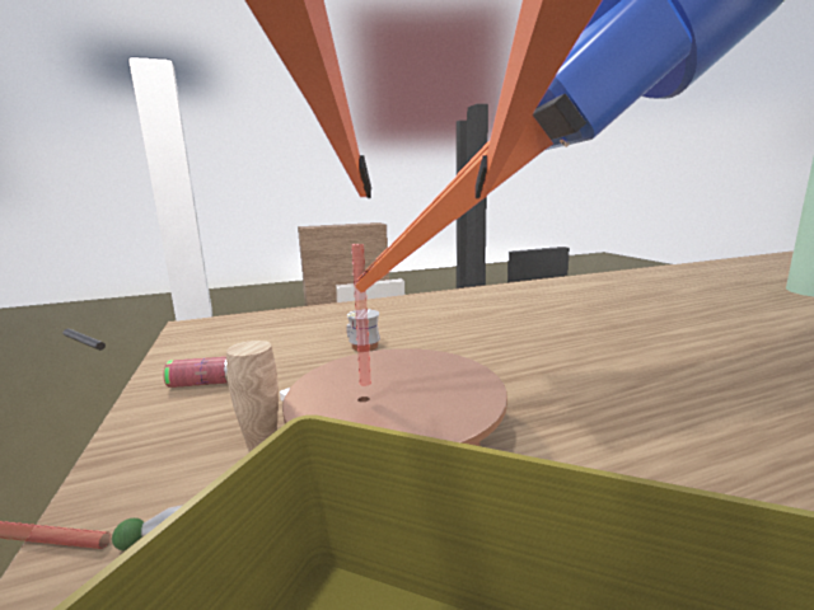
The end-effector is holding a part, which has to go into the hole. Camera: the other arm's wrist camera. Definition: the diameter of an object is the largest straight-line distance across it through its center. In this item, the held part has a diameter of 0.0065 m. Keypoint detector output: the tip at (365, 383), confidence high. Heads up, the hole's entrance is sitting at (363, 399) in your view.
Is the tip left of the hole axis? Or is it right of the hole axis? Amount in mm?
Right, 2 mm
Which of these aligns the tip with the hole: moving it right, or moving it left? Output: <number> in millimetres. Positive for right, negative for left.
-2
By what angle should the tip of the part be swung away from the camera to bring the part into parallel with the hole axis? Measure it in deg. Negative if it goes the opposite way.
3
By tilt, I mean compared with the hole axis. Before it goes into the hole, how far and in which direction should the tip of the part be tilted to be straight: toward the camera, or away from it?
3° away from the camera
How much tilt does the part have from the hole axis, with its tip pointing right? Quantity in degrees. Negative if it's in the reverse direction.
0
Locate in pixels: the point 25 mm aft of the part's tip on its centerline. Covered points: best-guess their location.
(363, 341)
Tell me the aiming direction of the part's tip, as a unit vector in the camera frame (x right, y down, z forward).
[0.02, 0.98, 0.21]
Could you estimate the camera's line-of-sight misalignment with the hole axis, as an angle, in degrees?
62°
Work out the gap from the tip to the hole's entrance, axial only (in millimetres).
11 mm
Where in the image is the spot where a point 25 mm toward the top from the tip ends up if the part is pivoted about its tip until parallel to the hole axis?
(362, 341)
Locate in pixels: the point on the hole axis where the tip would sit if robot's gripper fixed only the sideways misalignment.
(362, 382)
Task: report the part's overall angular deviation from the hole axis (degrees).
3°
